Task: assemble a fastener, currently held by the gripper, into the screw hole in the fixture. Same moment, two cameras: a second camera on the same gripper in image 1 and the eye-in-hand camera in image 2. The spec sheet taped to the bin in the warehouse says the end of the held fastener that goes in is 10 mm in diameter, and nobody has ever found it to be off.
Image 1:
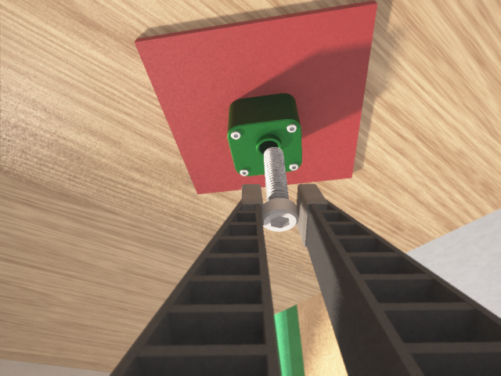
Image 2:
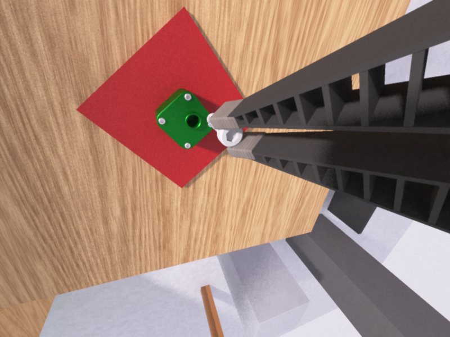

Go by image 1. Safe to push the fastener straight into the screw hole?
Not yet. Move the fastener 2 mm left and 13 mm away from the camera. Then guide it straight in.
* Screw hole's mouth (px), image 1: [269, 148]
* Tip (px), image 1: [273, 154]
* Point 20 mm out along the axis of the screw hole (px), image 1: [271, 173]
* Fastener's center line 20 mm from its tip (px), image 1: [276, 183]
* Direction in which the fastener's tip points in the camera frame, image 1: [-0.01, -0.75, 0.66]
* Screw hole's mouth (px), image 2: [193, 121]
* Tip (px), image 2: [212, 119]
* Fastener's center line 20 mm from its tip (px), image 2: [220, 125]
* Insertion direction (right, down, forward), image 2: [-0.36, -0.44, 0.82]
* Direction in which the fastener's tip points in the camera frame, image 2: [-0.35, -0.45, 0.82]
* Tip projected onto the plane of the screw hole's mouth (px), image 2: [206, 114]
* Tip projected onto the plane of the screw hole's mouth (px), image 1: [271, 130]
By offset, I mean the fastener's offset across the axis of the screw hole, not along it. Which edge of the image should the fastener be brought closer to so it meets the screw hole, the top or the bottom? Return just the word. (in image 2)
bottom
